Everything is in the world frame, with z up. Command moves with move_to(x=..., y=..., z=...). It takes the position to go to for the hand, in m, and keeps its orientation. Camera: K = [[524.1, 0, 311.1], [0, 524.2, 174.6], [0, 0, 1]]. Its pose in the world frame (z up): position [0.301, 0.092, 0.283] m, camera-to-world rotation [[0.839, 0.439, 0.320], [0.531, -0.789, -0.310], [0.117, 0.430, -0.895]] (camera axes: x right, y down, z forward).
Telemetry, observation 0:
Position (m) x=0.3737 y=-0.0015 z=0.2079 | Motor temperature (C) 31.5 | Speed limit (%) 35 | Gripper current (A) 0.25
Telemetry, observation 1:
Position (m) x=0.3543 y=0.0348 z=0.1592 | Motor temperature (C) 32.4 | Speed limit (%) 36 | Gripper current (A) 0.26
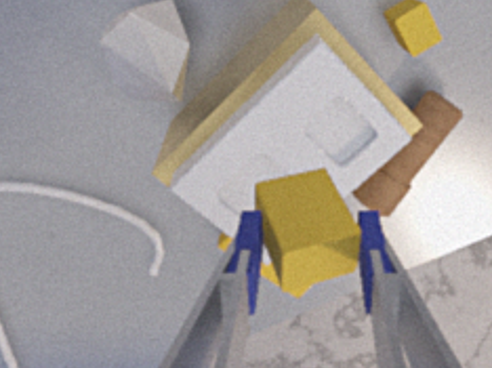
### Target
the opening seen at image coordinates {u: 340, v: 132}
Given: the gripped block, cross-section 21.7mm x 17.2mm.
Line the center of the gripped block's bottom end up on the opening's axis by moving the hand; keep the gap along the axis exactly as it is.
move_to(x=0.3795, y=0.0433, z=0.1592)

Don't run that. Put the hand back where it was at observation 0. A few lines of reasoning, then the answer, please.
Now at x=0.3543 y=0.0348 z=0.1592
Move by x=0.0194 y=-0.0363 z=0.0487
x: 0.3543 + 0.0194 = 0.3737
y: 0.0348 - 0.0363 = -0.0015
z: 0.1592 + 0.0487 = 0.2079
So: move_to(x=0.3737, y=-0.0015, z=0.2079)

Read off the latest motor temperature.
32.4 C

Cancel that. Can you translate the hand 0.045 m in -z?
move_to(x=0.3543, y=0.0348, z=0.1142)
